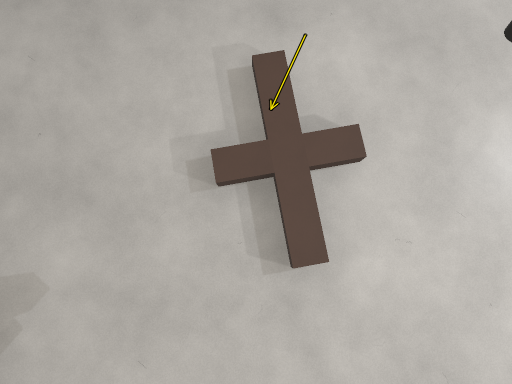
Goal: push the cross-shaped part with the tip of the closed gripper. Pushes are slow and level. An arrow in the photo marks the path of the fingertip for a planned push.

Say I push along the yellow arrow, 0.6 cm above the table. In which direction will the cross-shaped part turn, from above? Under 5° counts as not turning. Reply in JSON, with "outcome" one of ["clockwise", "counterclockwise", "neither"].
{"outcome": "counterclockwise"}
